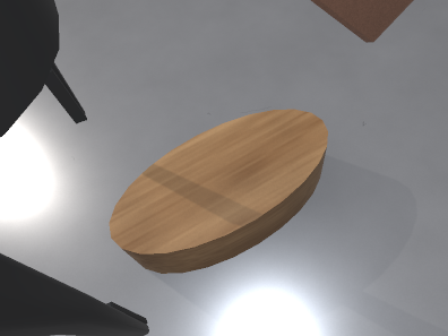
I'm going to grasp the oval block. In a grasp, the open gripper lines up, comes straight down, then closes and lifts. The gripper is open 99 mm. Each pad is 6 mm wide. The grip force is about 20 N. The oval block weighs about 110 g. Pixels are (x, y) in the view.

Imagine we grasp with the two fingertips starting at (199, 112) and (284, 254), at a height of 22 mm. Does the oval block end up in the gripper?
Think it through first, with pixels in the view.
Way in: clear.
The fingers overlap it by 11 mm from their tips.
Width at the pads: 57 mm
Once gripped, the pads press on it about 5° from head-on.
Weight: about 110 g
Center of mass: (228, 190), 7 mm horizontally from the middle of where it's gripped
The pads can hold that.
Answer: Yes
